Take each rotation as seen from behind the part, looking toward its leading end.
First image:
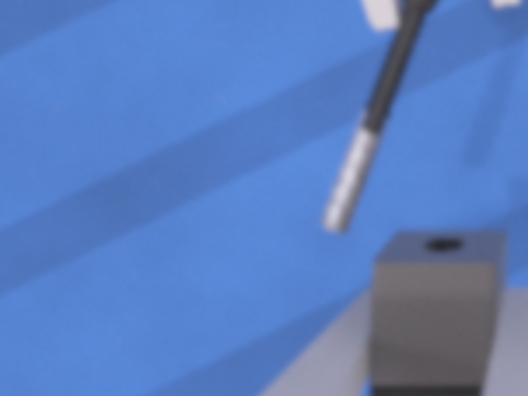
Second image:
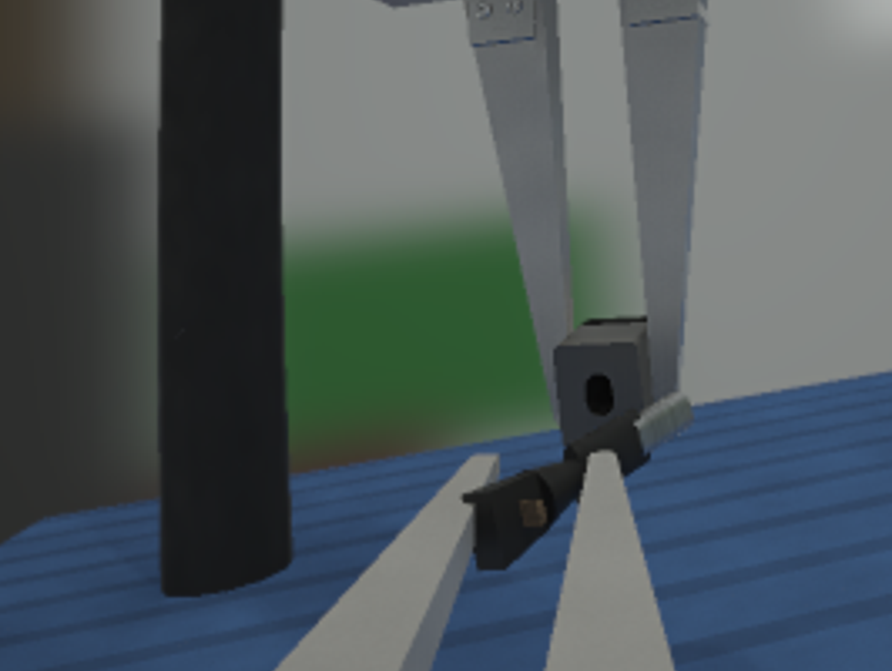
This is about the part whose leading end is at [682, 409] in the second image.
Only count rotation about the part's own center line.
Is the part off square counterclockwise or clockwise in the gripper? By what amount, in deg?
16.3 deg counterclockwise
